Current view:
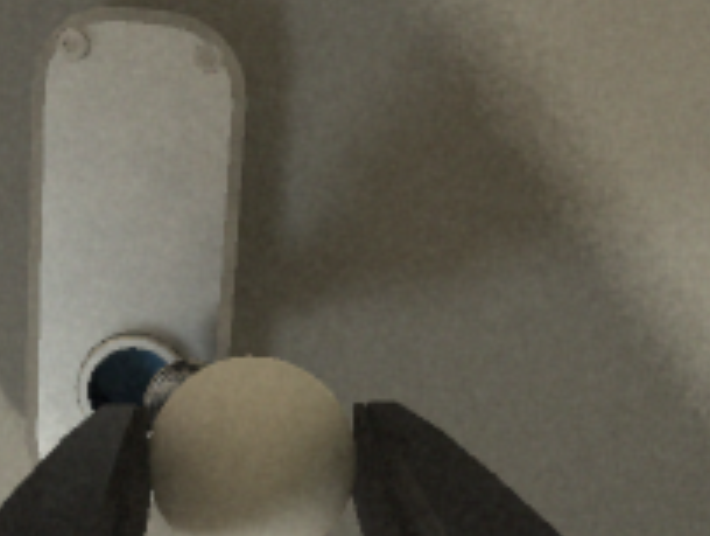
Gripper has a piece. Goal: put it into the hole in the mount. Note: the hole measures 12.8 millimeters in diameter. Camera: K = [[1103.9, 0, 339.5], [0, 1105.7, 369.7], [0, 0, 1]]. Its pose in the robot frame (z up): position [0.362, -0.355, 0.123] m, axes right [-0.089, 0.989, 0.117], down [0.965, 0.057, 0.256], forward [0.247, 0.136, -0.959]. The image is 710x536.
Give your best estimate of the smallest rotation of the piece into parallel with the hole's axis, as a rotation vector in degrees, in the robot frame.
[17, 1, 0]
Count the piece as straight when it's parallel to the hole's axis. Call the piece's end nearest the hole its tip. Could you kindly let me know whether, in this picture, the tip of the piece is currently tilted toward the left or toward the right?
The tip is tilted toward the left.
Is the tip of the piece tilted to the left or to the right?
The tip is tilted to the left.
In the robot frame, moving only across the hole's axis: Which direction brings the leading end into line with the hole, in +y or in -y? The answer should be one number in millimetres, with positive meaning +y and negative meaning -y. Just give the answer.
-7.4
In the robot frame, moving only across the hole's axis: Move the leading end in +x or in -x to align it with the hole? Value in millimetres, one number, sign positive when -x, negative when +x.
-1.7
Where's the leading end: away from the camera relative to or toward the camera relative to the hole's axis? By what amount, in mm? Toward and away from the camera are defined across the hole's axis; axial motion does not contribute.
2.4 mm toward
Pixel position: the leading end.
(186, 399)
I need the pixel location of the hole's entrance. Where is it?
(133, 391)
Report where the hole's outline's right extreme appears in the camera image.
(178, 397)
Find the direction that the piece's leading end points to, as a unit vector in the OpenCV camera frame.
[-0.41, -0.24, 0.88]
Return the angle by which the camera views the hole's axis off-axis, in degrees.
16
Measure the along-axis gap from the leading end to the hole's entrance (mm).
8.6
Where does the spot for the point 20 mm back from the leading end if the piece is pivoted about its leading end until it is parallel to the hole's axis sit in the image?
(183, 448)
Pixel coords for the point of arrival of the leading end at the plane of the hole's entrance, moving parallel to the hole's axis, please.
(187, 382)
